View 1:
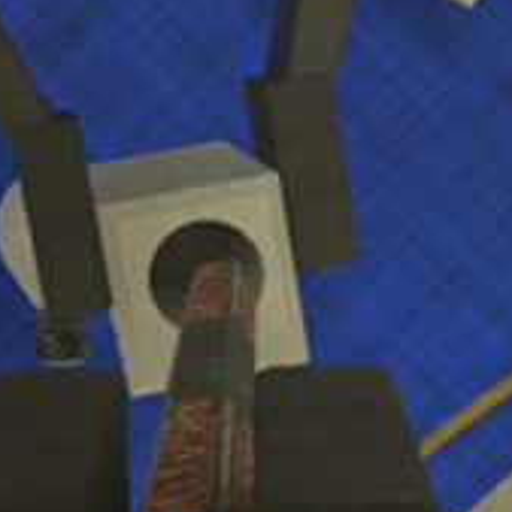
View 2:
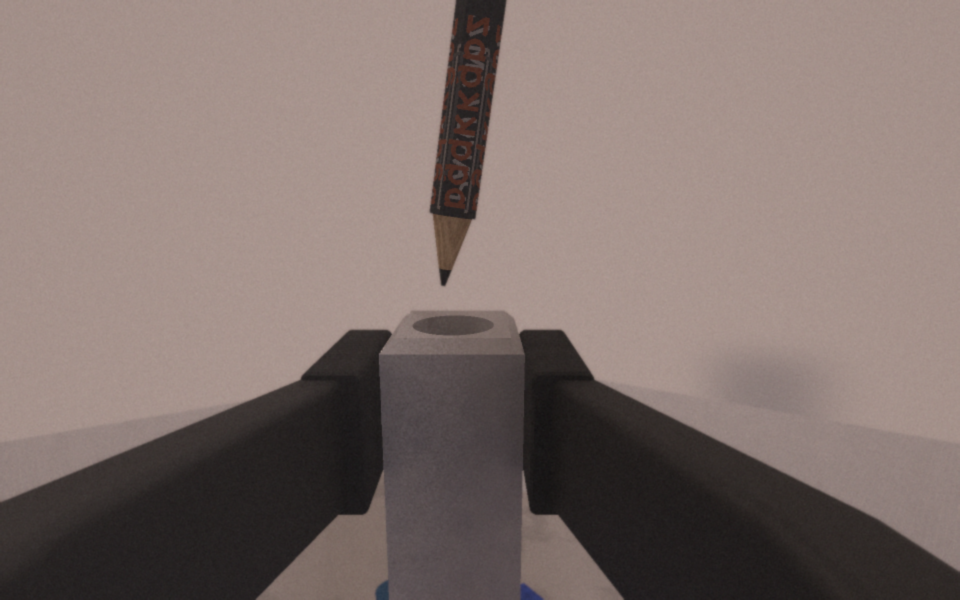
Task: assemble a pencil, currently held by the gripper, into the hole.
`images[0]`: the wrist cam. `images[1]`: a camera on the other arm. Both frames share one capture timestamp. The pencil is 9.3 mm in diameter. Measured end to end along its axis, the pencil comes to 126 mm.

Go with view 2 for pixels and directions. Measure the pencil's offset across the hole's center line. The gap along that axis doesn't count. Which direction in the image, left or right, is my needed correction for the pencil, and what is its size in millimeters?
Right, 2.0 mm
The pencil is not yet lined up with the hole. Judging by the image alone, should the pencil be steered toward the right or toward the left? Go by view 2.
Toward the right
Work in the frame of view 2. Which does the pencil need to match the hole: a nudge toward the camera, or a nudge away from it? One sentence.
It needs a nudge away from the camera.
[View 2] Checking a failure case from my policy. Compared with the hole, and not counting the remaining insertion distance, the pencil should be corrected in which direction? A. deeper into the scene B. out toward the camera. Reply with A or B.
A
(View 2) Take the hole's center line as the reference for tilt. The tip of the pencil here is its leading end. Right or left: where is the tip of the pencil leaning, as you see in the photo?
left
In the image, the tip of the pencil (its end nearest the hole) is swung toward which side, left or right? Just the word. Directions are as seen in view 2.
left
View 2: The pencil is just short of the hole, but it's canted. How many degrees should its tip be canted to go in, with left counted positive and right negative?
-8°
